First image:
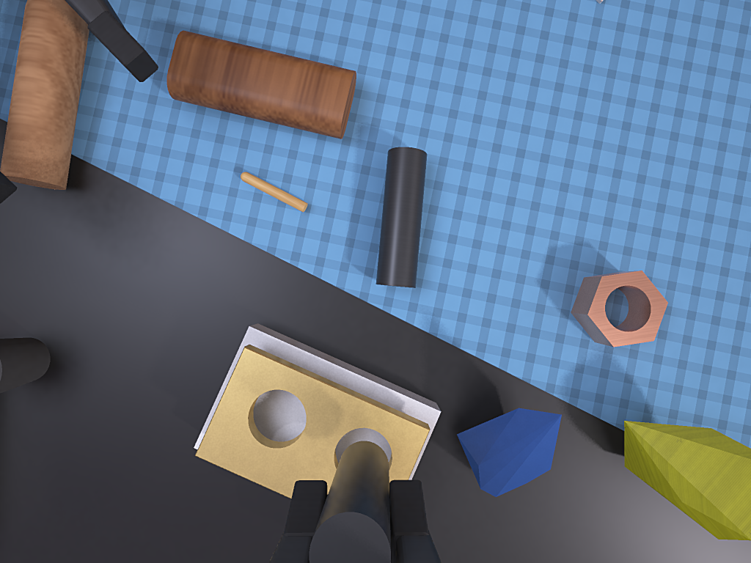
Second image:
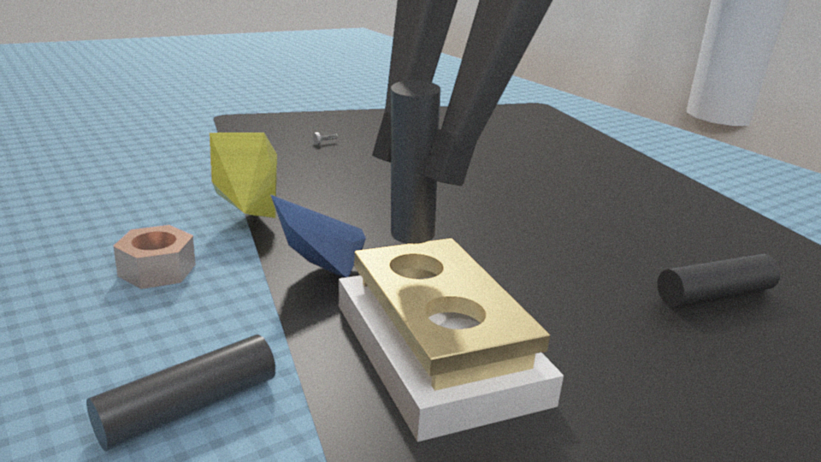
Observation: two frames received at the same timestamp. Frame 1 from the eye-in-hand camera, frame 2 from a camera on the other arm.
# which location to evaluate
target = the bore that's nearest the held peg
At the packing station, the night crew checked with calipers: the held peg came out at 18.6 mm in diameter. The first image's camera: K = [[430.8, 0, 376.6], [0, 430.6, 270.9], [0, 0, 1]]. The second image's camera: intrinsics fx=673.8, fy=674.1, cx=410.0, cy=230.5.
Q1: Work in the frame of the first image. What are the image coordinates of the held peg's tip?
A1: x=364, y=466
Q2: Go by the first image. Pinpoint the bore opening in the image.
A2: x=363, y=457
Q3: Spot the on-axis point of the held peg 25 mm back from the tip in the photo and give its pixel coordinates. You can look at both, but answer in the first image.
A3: x=360, y=492
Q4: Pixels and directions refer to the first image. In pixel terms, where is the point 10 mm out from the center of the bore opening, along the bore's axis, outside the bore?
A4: x=362, y=467
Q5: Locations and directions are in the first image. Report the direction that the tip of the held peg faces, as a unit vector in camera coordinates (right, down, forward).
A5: [0.02, 0.13, 0.99]
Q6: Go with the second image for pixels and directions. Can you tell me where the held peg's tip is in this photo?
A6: x=412, y=232
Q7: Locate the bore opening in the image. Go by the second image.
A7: x=416, y=266
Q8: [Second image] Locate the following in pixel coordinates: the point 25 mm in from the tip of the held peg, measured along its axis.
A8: x=414, y=179
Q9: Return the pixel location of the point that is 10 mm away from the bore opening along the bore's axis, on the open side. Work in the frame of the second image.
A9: x=418, y=245
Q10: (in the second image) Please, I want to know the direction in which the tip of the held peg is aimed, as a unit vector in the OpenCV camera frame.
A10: [-0.02, 0.86, 0.51]
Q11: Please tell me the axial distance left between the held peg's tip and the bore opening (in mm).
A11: 16.6
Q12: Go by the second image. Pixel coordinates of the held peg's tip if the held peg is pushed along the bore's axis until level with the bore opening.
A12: x=410, y=267
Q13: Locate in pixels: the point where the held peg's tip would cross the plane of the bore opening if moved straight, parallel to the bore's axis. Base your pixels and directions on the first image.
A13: x=364, y=450
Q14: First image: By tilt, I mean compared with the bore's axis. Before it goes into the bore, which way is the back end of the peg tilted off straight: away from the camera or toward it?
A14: The back end is tilted 5° toward the camera.
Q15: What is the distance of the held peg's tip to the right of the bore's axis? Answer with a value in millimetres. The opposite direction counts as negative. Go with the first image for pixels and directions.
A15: +0.6
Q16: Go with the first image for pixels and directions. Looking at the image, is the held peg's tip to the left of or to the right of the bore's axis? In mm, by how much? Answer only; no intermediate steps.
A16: 0.6 mm right
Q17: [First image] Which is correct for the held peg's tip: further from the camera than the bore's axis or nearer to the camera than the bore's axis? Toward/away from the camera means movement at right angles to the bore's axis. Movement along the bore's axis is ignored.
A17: nearer
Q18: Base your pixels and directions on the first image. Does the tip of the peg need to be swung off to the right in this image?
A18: No.
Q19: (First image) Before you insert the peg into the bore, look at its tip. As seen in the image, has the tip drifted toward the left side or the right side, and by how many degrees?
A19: The right side, 2 degrees
